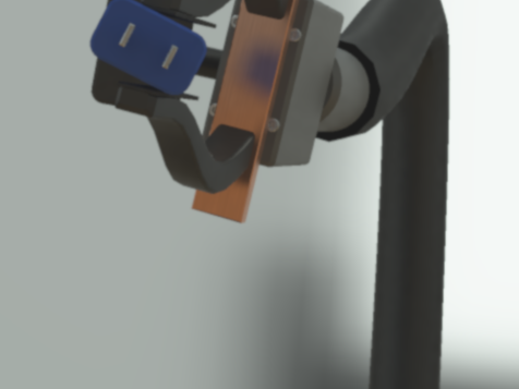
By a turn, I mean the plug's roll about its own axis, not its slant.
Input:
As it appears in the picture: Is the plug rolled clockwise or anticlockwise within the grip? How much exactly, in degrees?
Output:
13.6° clockwise

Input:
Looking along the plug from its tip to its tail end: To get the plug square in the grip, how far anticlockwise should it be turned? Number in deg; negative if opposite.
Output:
13.6

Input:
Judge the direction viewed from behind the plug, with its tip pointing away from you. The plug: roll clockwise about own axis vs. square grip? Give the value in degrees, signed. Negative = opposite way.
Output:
-13.6

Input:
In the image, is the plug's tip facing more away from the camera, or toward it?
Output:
toward

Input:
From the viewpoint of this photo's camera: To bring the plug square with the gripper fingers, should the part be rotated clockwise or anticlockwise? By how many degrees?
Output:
13.6° anticlockwise
